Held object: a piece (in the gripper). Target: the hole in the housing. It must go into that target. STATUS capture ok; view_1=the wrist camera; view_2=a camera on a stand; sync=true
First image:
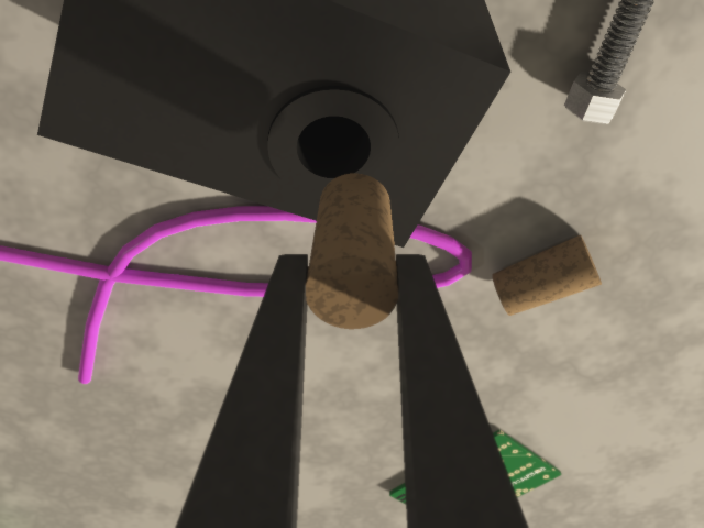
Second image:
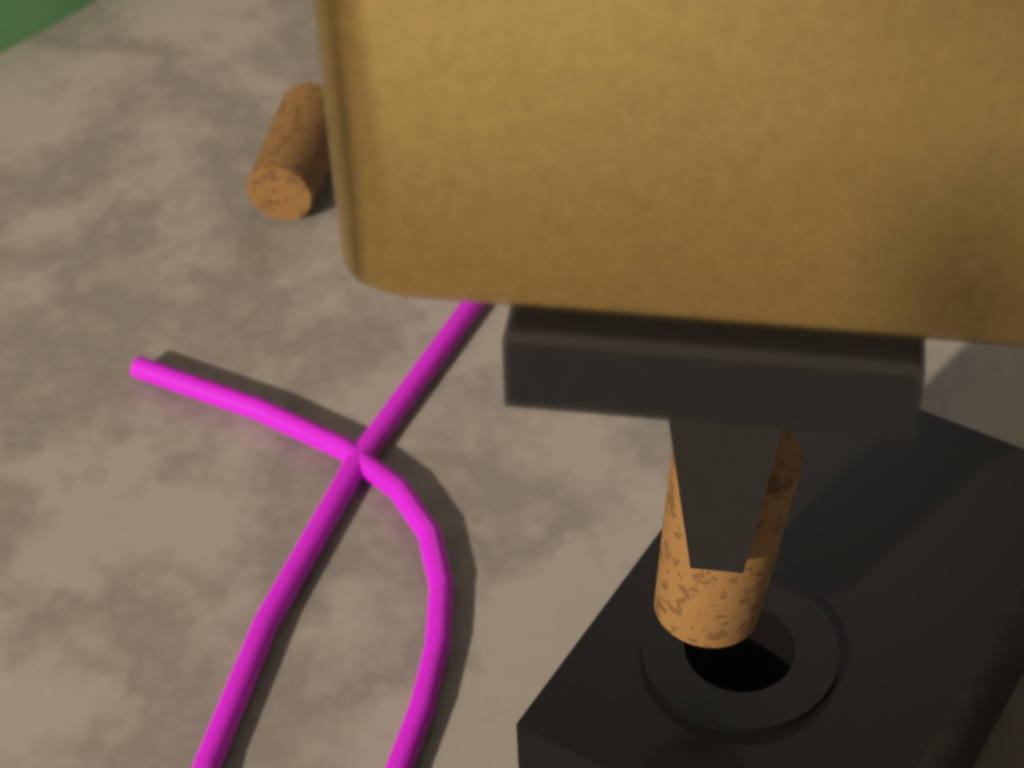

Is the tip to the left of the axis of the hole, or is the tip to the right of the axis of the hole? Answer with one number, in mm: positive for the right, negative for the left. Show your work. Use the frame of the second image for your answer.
Tip at [706, 607], hole at [739, 647]
Gap along the axis ≈ 9.8 mm
Pushed straight in, it lands at [702, 666]
Its miss has a component of 35.4 px to the left
Scale that way ≈ 9.52 px/mm
Offset = 35.4 / 9.52 = 3.7 mm
So: -3.7

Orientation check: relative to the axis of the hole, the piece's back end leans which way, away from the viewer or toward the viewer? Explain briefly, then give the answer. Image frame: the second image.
If it were straight, the piece would be seen about 39° from end-on
It's seen about 43° from end-on
Its back end leans 43 - 39 = 4° away from the viewer, so its tip points toward the viewer
So: Away

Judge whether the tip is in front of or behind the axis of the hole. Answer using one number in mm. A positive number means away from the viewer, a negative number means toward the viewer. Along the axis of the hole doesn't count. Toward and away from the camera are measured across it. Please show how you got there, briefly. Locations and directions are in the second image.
The second image: tip at [706, 607], hole at [739, 647]
The first image: tip at [354, 203], hole at [333, 148]
Let g be the gap along the axis, d the offset away from the second image's camera, and s the offset to the right in the second image
s ≈ -3.7 mm
In the second image it looks 3.7 mm out along the axis: 0.62 g + 0.79 d + 0.01 s = 3.7
In the first image it looks 3.0 mm across the axis (right is positive): -1.0 d - 0.01 s = 3.0
Solving: g = 9.8 mm, d = -3.0 mm
So: -3.0

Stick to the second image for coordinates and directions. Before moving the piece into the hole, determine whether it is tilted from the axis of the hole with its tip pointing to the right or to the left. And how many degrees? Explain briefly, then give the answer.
Tip at [706, 607]
10 mm back along its center line: [720, 539]
If it were straight, that would be at [710, 542]
The difference has a component of 9.4 px to the right
At about 10.25 px/mm, that's 9.4 / 10.25 = 0.9 mm
Its back end leans asin(0.9 / 10) = 5° that way, so its tip points to the left
So: Left, 5 degrees
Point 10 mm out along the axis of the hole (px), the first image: [334, 185]
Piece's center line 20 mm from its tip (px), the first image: [352, 284]
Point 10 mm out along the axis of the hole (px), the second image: [744, 586]
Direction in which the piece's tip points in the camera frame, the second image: [-0.07, 0.74, 0.67]
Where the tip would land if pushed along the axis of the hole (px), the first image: [352, 166]

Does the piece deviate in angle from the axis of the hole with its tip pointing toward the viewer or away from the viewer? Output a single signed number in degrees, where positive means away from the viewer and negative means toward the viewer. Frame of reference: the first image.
5
